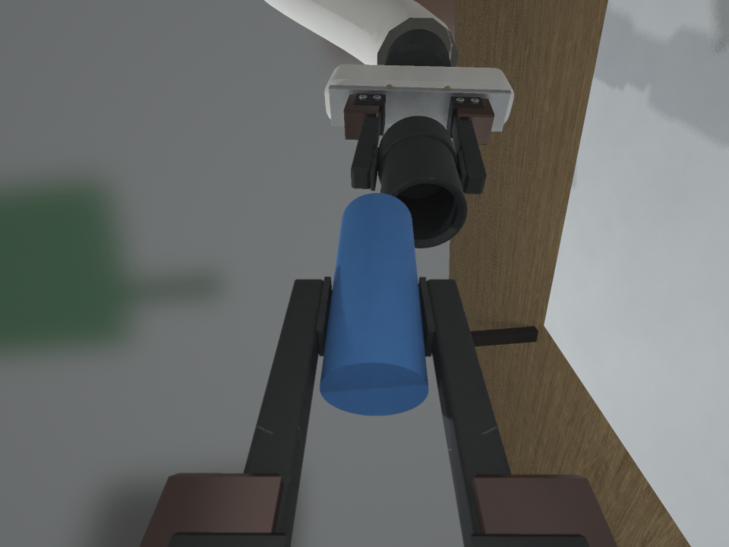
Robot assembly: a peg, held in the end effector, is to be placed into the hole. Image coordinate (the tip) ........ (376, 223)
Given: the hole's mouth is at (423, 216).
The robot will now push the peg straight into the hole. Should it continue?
Not yet. Shift the peg 18.1 mm to the right and 3.8 mm further from the camera. Then slide it straight in.
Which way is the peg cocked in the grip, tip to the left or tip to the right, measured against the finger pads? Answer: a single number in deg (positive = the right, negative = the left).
1.1
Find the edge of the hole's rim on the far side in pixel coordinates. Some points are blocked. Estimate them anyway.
(424, 242)
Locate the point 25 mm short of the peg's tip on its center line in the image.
(375, 269)
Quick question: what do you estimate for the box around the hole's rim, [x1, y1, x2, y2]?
[389, 186, 458, 242]
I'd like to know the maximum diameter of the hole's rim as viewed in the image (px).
69
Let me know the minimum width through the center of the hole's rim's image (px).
56
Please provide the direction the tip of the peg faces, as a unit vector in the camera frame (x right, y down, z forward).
[0.02, -0.70, 0.71]
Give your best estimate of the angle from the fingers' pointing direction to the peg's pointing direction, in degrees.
6.6
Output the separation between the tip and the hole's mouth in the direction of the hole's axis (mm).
7.4
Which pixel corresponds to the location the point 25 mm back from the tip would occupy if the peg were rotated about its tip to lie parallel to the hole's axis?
(375, 269)
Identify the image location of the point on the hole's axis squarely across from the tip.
(425, 228)
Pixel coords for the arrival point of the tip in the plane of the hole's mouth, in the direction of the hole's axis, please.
(376, 211)
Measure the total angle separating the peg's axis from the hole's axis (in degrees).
0.0
